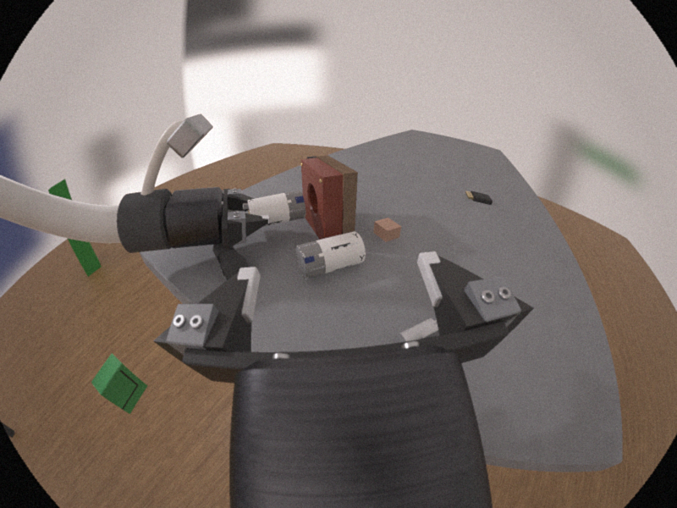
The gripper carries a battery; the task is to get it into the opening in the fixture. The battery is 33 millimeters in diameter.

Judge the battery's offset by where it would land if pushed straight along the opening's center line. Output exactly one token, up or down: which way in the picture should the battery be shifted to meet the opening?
up

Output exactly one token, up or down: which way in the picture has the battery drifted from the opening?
down

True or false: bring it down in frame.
False
